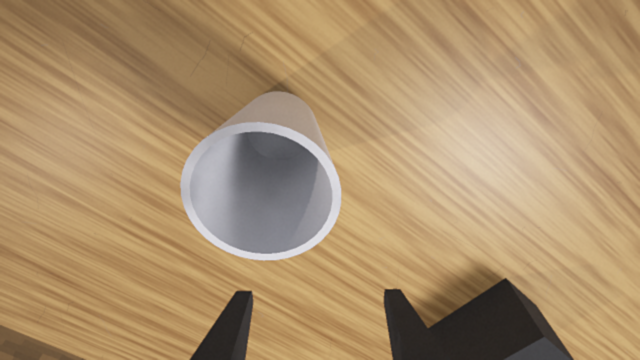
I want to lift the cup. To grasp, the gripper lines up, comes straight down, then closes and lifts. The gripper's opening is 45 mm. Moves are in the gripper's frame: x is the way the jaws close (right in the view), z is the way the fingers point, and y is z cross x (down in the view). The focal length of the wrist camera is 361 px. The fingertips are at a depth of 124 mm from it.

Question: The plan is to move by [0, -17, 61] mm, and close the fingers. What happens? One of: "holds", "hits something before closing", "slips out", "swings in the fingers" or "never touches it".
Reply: holds

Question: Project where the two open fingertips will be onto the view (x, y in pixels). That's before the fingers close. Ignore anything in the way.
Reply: [268, 172] and [364, 171]
